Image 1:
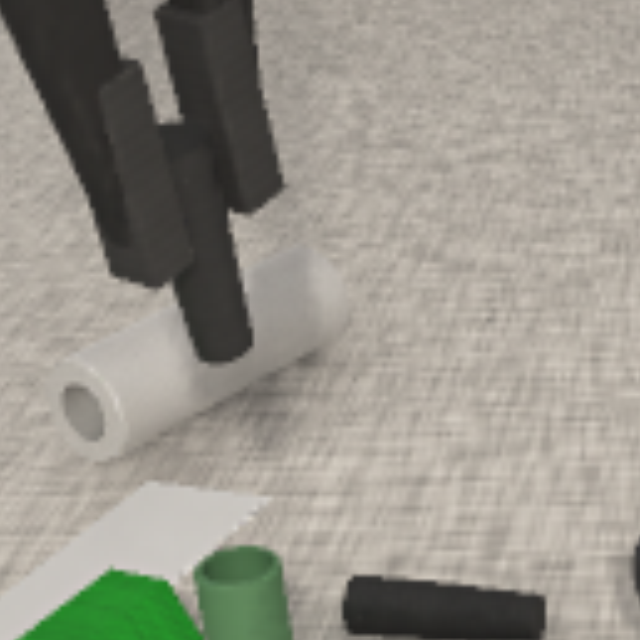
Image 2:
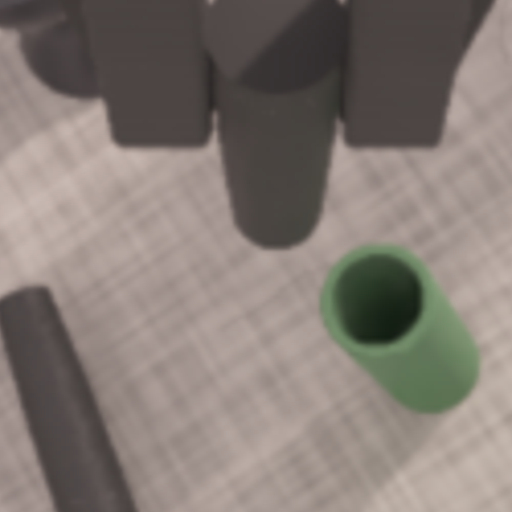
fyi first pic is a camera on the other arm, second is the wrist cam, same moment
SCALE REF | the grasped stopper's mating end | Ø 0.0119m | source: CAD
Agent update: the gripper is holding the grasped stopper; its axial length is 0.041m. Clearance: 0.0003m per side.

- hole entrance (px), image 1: (236, 565)
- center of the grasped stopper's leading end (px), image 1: (224, 345)
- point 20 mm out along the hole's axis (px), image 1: (220, 463)
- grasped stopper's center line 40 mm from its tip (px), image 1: (169, 143)
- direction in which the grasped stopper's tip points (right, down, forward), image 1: [0.13, 0.68, 0.72]
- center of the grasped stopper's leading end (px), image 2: (276, 207)
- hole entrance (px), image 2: (377, 300)
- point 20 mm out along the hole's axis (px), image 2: (347, 263)
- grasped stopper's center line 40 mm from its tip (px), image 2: (276, 30)
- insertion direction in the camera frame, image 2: [0.24, 0.15, 0.96]
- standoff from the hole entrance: 41 mm
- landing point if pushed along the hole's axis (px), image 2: (349, 290)
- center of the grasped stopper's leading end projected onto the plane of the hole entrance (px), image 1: (257, 558)
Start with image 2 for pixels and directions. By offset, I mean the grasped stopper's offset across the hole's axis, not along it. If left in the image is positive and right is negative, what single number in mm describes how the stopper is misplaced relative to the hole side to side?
+4 mm
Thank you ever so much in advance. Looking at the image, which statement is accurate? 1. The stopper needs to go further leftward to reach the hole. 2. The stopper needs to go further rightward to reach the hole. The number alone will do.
2
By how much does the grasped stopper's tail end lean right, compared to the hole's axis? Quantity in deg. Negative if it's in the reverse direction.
13.6
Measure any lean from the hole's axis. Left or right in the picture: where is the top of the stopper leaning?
Right
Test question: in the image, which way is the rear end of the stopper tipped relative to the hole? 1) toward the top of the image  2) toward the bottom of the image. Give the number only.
1
